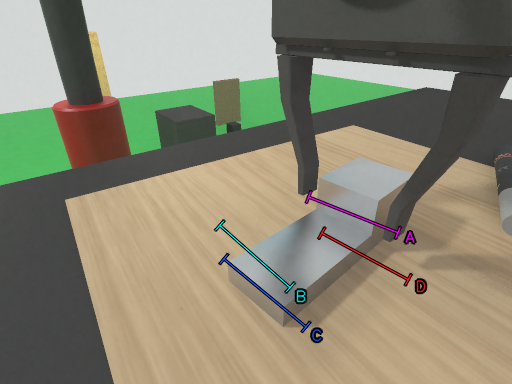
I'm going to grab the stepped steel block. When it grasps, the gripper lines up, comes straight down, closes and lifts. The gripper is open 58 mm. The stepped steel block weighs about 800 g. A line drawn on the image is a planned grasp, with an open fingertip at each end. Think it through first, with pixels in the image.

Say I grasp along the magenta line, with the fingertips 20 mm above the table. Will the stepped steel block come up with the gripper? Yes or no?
Open fingertips: [308, 197] and [397, 232]
Way in: clear.
The fingers overlap it by 16 mm from their tips.
Width at the pads: 39 mm
Once gripped, the pads press on it head-on.
Weight: about 800 g
Center of mass: [343, 219], 1 mm horizontally from the middle of where it's gripped
The pads can hold that.
Answer: Yes
